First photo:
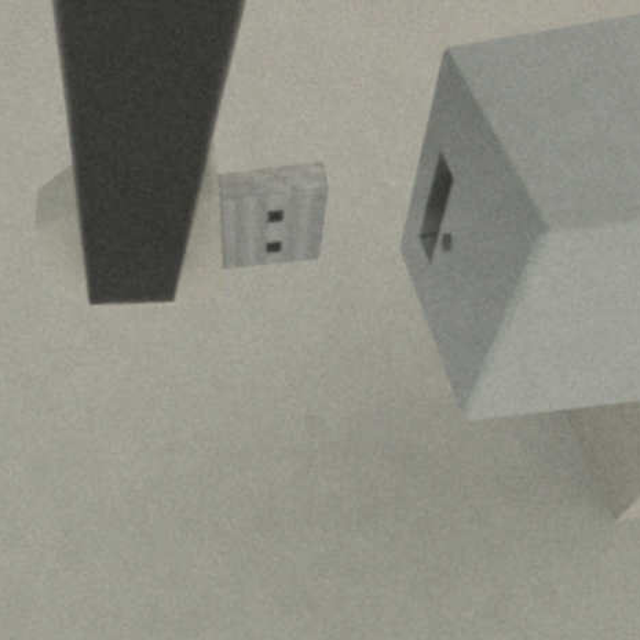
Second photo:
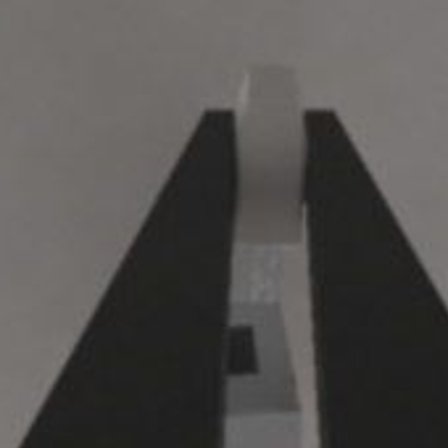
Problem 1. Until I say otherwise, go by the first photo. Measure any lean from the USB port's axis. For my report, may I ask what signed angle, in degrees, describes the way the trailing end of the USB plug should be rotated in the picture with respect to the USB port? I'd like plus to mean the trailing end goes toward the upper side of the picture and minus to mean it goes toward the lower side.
-2.1°
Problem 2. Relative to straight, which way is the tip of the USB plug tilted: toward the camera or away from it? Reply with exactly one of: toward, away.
toward
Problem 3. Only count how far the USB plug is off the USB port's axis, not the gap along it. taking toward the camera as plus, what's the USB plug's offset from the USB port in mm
-3.9 mm
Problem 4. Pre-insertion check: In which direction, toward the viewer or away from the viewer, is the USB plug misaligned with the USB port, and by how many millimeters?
Away from the viewer, 3.9 mm
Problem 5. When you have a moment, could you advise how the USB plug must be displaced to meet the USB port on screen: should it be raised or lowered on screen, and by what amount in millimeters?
Lowered, 1.7 mm
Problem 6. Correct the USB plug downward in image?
Yes
